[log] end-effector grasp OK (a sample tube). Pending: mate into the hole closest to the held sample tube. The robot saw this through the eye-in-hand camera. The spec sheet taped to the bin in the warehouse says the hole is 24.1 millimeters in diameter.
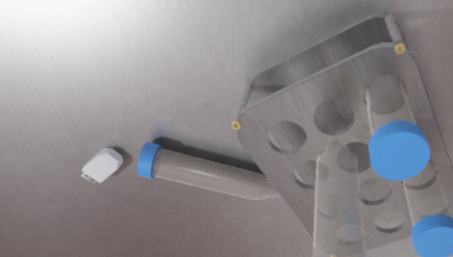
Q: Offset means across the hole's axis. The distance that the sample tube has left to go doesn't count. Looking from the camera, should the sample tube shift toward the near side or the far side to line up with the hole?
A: Near side
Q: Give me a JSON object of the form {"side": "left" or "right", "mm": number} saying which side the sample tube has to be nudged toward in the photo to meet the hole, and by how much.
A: {"side": "left", "mm": 0.9}
